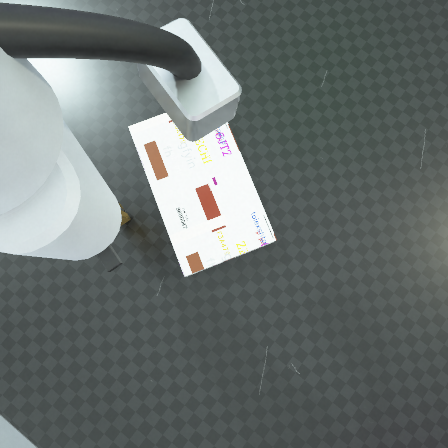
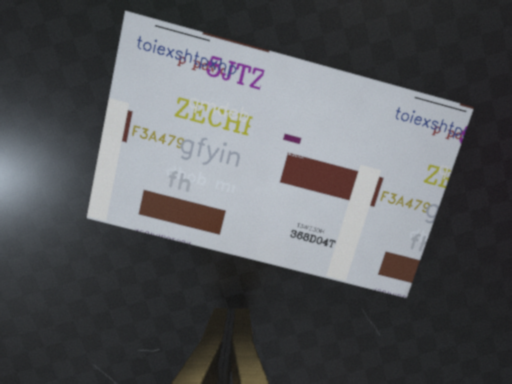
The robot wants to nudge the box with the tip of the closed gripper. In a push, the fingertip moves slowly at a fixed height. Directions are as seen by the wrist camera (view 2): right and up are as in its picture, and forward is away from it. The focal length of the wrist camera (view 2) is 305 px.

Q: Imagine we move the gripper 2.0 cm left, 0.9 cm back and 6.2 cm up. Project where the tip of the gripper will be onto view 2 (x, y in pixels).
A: (185, 192)

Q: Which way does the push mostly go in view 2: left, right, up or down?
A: up

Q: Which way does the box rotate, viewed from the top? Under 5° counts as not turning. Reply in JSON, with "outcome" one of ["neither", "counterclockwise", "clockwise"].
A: {"outcome": "clockwise"}
